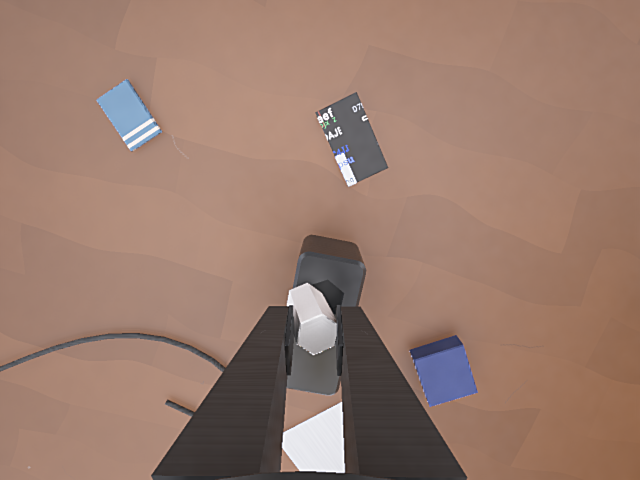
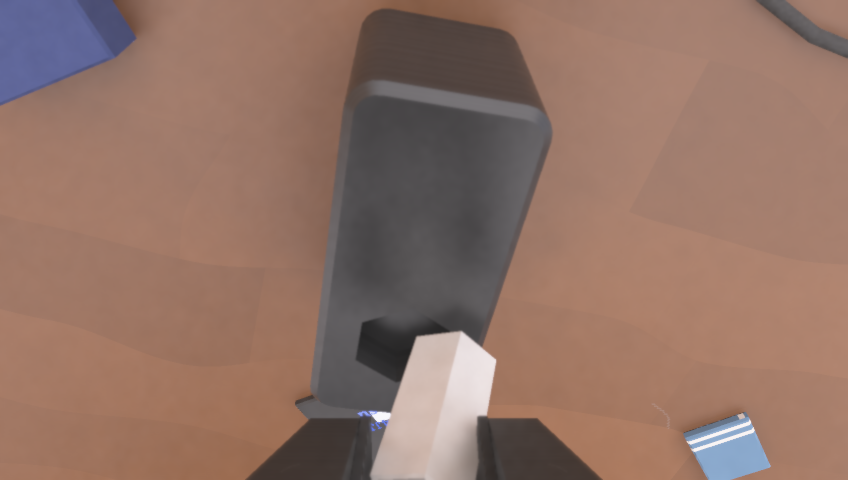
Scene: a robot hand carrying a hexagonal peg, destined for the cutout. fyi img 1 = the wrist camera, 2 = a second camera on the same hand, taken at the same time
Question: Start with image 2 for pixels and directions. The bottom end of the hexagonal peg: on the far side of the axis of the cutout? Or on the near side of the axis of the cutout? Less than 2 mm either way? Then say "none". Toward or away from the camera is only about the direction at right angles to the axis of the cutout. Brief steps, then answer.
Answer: Image 2: tip at [451, 362], cutout at [404, 347]
Image 1: tip at [304, 300], cutout at [323, 299]
Let g be the gap along the axis, d the offset away from image 2's camera, and s the offset to the right in image 2
s ≈ 8.4 mm
In image 2 it looks 2.6 mm out along the axis: 0.71 g + 0.7 d - 0.04 s = 2.6
In image 1 it looks 0.4 mm out along the axis: 0.39 g - 0.92 d + 0.03 s = 0.4
Solving: g = 3.0 mm, d = 1.1 mm
Final answer: none
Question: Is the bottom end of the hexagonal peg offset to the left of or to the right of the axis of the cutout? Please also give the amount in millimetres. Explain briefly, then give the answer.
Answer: Tip at [451, 362], cutout at [404, 347]
Gap along the axis ≈ 3.0 mm
Pushed straight in, it lands at [451, 350]
Its miss has a component of 46.7 px right
Scale that way ≈ 5.58 px/mm
Offset = 46.7 / 5.58 = 8.4 mm
Final answer: right, 8.4 mm
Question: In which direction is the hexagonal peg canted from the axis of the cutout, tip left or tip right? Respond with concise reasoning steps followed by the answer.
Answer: Tip at [451, 362]
20 mm back along its center line: [427, 456]
If it were straight, that would be at [458, 462]
The difference has a component of 30.6 px left
At about 6.68 px/mm, that's 30.6 / 6.68 = 4.6 mm
Its rear end leans asin(4.6 / 20) = 13° that way, so its tip points right
Final answer: right
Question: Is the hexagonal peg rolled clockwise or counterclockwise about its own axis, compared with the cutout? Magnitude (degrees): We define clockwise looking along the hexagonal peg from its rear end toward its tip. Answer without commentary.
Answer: 0 degrees
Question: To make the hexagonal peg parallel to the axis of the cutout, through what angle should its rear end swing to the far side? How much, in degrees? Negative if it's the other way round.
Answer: 2
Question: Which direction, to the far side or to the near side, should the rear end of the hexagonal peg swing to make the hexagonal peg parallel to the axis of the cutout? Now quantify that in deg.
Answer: far side, 2 degrees
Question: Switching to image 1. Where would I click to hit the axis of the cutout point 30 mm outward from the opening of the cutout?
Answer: [323, 333]
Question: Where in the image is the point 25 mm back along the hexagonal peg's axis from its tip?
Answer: [315, 329]
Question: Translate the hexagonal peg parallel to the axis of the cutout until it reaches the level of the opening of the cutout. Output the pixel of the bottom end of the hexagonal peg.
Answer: [304, 297]
